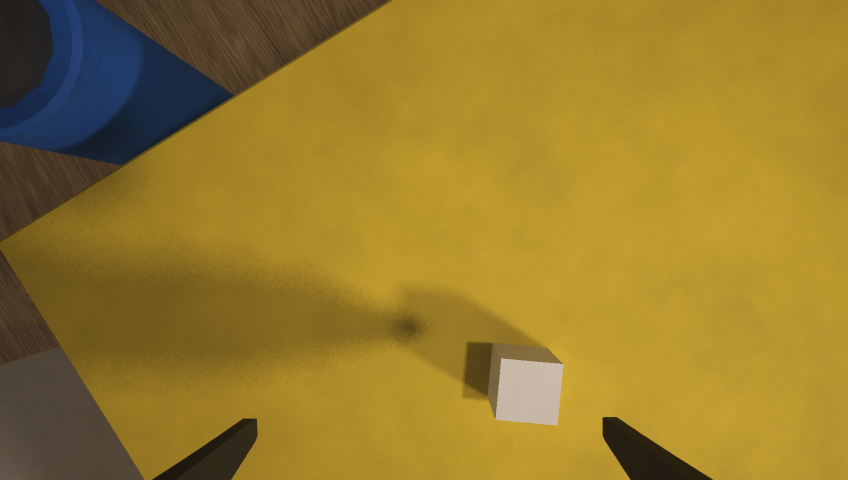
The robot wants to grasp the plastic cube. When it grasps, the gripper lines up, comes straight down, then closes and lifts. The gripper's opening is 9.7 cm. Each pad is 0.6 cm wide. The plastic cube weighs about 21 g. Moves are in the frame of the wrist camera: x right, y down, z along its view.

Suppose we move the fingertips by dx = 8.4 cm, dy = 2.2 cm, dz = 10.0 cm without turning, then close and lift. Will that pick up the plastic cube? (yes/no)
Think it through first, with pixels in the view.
Open fingertips: (498, 390) and (694, 389)
Their height above the table: 0.9 cm
Way in: a finger hits the plastic cube at (498, 409).
Answer: no

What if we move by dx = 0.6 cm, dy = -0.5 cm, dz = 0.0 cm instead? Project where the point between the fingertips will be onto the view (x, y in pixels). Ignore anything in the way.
(451, 407)

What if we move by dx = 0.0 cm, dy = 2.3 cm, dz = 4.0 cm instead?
(428, 445)
